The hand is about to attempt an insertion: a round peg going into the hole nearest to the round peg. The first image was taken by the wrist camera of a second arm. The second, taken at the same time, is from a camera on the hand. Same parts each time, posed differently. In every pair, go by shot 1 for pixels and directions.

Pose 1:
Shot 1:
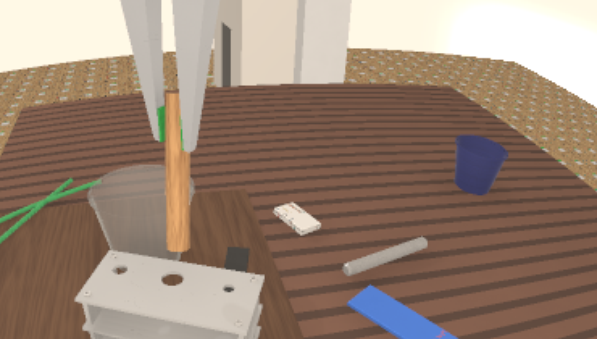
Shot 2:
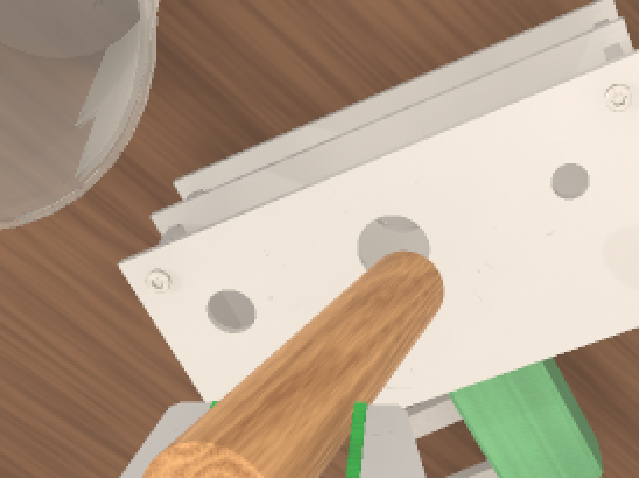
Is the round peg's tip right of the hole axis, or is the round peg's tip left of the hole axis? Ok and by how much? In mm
right, 4 mm
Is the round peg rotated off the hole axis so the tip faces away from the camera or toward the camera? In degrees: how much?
toward, 15°
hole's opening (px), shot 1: (172, 278)
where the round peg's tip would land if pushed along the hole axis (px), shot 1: (180, 278)

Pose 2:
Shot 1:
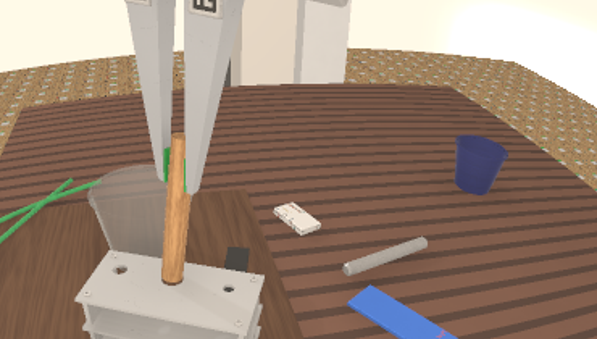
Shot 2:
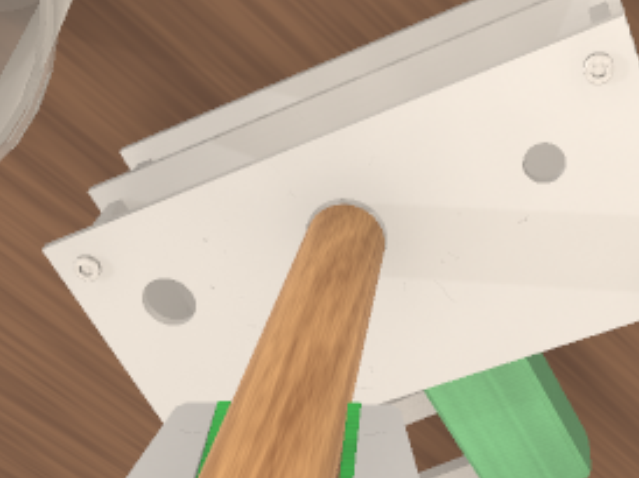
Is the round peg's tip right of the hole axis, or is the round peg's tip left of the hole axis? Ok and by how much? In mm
0 mm
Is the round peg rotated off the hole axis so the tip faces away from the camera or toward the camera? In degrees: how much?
toward, 5°
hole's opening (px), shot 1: (172, 278)
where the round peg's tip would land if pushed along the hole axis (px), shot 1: (172, 278)

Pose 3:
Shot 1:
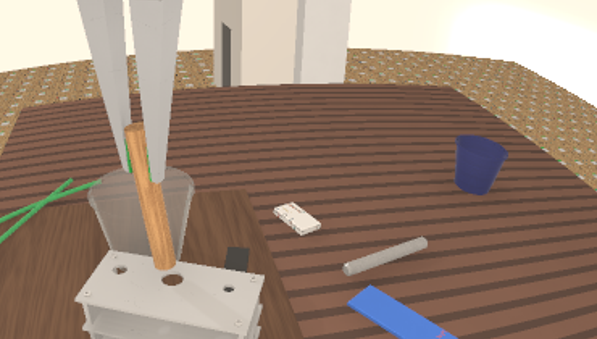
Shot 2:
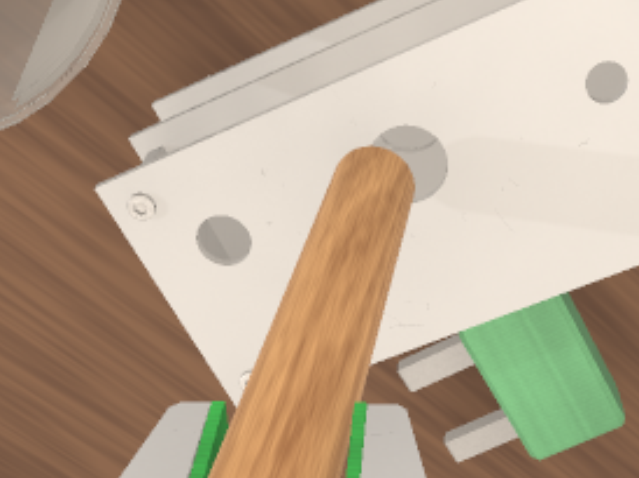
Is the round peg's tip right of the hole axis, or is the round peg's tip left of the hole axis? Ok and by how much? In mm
left, 3 mm
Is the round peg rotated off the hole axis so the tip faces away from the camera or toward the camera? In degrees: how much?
toward, 2°
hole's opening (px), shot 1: (172, 278)
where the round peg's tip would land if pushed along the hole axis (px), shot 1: (166, 275)

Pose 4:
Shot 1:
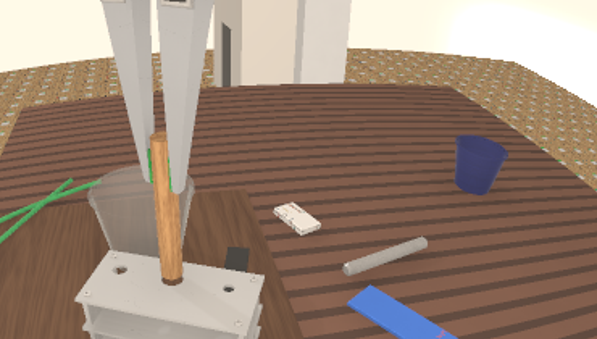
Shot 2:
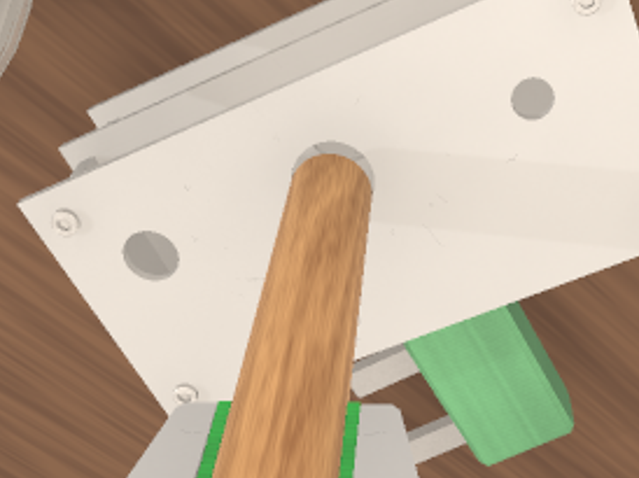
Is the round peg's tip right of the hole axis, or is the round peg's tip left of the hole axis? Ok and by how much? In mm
0 mm
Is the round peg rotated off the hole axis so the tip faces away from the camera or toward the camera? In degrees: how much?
0°
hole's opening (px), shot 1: (172, 278)
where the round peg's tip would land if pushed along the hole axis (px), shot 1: (172, 278)

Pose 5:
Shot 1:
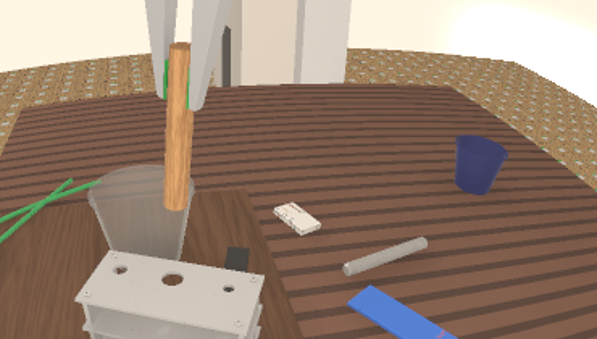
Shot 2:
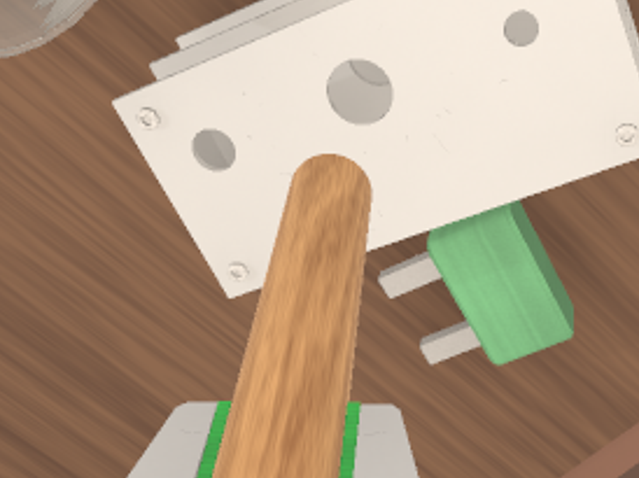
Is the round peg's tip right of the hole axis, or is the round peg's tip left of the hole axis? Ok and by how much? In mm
right, 4 mm
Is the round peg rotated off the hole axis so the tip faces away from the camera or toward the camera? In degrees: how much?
away, 4°
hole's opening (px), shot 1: (172, 278)
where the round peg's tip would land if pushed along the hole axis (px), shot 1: (180, 279)

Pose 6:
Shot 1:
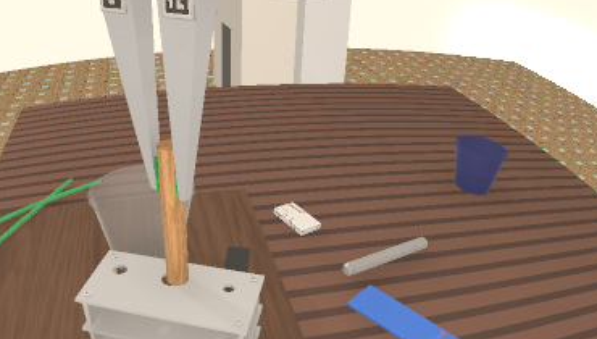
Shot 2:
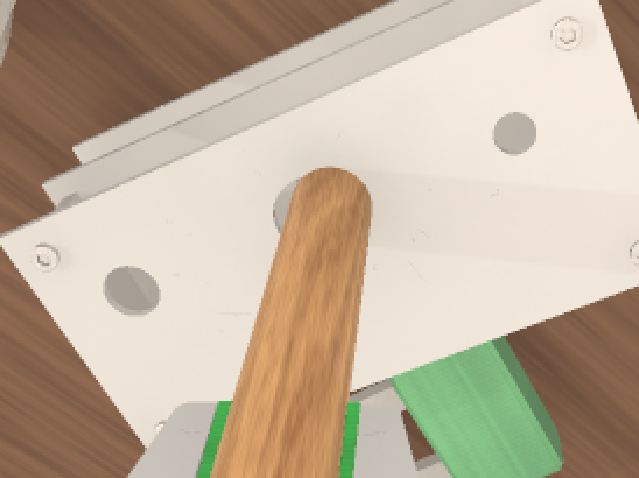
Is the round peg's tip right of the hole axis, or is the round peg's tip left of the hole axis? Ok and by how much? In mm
right, 3 mm
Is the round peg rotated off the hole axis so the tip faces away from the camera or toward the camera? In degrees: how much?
0°
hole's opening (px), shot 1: (172, 278)
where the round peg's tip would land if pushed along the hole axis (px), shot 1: (178, 278)
